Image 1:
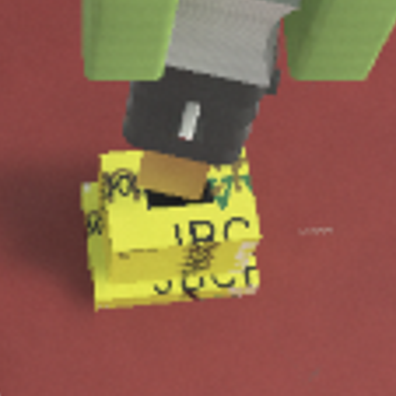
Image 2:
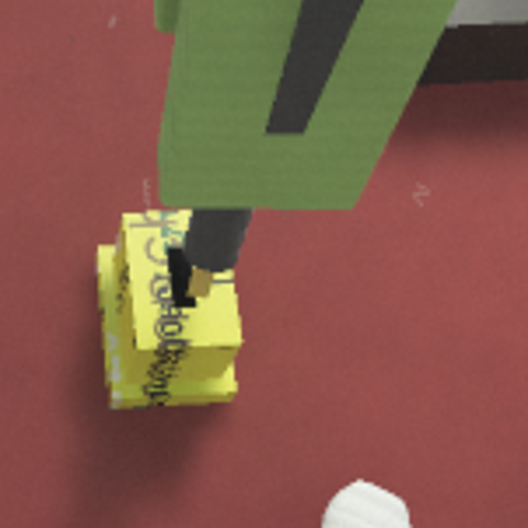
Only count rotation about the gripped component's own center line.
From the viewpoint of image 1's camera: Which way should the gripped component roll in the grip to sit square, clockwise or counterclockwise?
counterclockwise
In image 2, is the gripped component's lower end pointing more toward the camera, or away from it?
away
